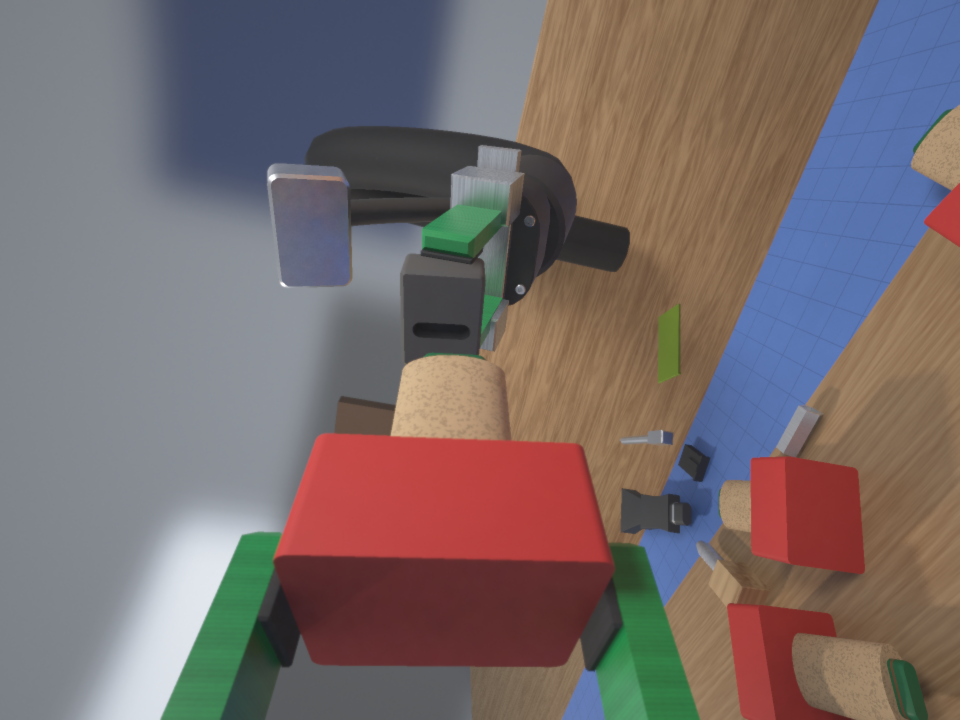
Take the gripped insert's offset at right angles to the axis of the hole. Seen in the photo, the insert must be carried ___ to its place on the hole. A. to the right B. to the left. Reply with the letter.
B
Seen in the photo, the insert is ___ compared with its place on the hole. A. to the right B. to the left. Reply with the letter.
A
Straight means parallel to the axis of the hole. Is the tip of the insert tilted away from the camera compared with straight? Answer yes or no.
no
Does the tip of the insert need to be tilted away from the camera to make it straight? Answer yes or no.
yes
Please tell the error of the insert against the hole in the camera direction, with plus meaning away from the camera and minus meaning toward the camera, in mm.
-2 mm
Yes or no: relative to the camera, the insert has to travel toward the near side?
No
